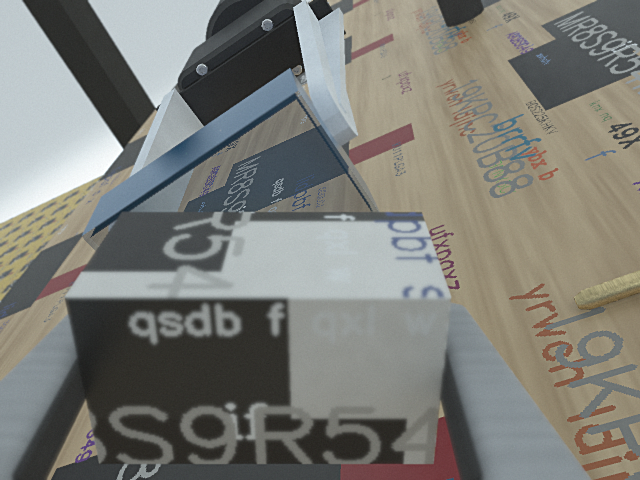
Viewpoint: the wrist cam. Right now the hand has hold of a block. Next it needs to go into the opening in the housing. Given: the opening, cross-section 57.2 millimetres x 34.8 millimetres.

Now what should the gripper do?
Swing the block's tail end 6.6 degrees right, pivoting on its leading end. Twist it 32.5 degrees counterclockwise, as seen from its tail end. Move the block 7.5 mm left and 2.4 mm to the far side. Then push it straight in.
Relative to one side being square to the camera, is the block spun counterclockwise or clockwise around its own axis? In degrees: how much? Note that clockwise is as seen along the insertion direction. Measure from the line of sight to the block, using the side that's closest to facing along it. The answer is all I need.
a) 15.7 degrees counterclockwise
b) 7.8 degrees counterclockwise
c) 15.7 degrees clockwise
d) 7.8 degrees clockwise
b
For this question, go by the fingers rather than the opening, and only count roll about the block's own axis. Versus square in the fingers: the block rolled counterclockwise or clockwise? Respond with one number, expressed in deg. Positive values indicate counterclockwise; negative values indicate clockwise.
0.0
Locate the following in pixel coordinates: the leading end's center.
(274, 286)
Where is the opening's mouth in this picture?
(236, 227)
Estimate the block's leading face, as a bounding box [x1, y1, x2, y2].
[122, 211, 421, 353]
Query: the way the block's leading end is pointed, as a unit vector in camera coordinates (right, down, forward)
[0.00, -0.45, 0.89]
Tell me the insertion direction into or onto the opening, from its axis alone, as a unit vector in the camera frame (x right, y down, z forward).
[-0.11, -0.44, 0.89]
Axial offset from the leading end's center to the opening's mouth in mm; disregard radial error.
32.5 mm
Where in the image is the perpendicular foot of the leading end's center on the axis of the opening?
(235, 299)
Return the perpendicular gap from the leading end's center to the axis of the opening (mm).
7.9
